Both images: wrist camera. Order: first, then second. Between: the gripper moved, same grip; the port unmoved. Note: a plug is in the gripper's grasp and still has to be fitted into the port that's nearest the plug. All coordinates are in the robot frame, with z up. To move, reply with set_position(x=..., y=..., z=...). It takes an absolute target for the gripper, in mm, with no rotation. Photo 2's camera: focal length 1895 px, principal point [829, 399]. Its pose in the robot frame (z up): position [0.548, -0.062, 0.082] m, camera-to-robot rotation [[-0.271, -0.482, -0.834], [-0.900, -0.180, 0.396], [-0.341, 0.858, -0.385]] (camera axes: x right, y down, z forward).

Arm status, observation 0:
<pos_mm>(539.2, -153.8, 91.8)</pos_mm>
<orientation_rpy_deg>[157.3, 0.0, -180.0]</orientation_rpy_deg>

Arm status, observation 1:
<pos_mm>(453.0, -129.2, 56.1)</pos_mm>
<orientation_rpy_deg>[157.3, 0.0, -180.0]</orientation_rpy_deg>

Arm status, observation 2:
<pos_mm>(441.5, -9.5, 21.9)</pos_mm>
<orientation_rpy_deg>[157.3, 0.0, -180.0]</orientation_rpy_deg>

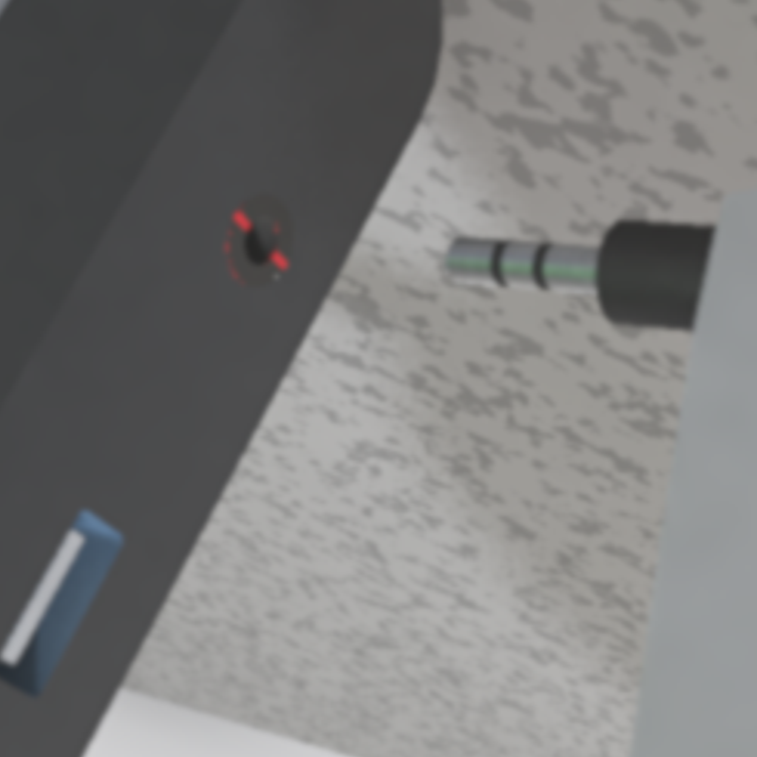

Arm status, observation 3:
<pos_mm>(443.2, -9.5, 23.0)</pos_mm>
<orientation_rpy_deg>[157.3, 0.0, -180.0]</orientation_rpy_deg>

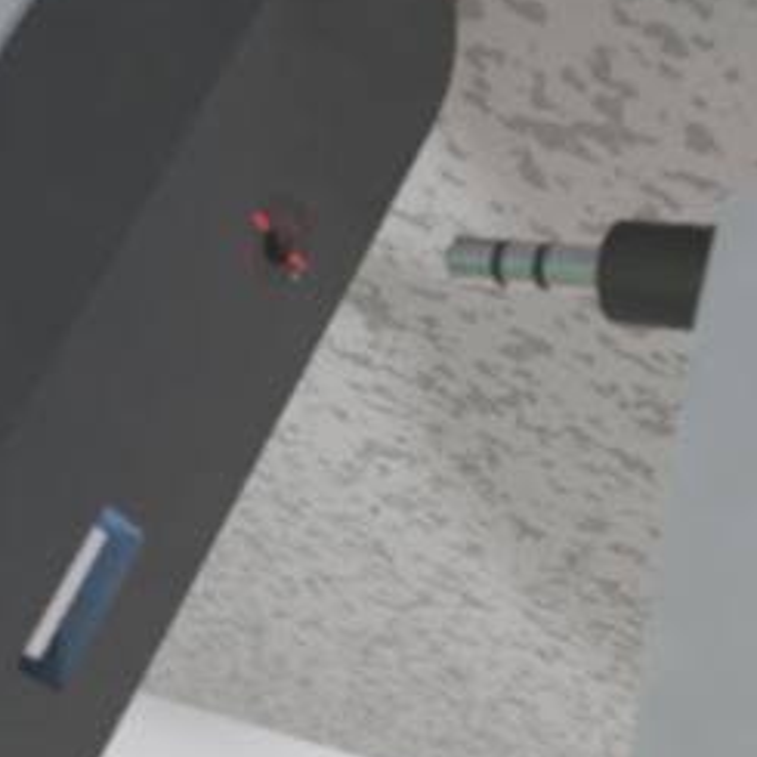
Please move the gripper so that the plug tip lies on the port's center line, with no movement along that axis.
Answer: set_position(x=445.4, y=-9.5, z=25.4)

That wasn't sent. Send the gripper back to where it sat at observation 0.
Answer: set_position(x=539.2, y=-153.8, z=91.8)

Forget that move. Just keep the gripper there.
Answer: set_position(x=443.2, y=-9.5, z=23.0)

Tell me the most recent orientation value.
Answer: [157.3, 0.0, -180.0]
